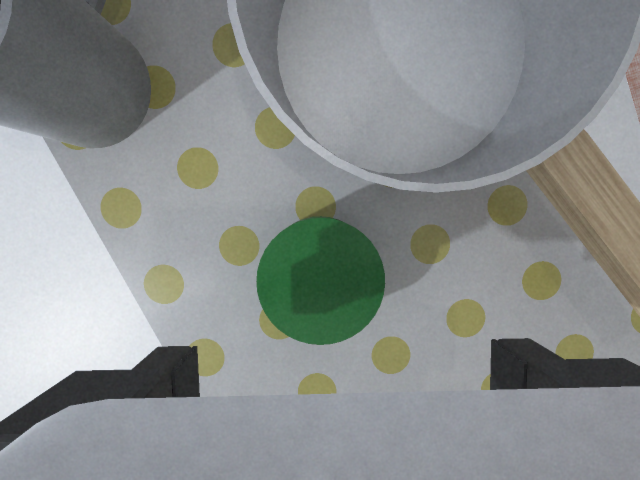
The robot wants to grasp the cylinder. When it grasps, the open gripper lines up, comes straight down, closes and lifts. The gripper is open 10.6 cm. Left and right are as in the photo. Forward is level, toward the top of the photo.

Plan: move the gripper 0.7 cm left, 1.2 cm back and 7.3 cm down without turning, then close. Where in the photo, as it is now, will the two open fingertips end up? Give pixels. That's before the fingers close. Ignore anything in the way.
[229, 336] and [413, 332]

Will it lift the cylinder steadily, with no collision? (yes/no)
no

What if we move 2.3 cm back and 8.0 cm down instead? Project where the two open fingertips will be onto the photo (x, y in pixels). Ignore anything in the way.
[245, 349] and [421, 345]

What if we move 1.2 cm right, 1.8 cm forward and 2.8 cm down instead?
[247, 306] and [486, 301]

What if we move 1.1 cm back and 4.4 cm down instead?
[229, 356] and [444, 351]

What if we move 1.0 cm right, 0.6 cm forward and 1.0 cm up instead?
[217, 374] and [533, 367]

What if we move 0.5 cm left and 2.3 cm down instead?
[206, 351] and [452, 345]

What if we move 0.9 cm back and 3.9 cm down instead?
[227, 356] and [448, 351]

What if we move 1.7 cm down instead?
[213, 357] and [469, 351]

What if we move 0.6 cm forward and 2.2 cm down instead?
[216, 338] and [464, 333]
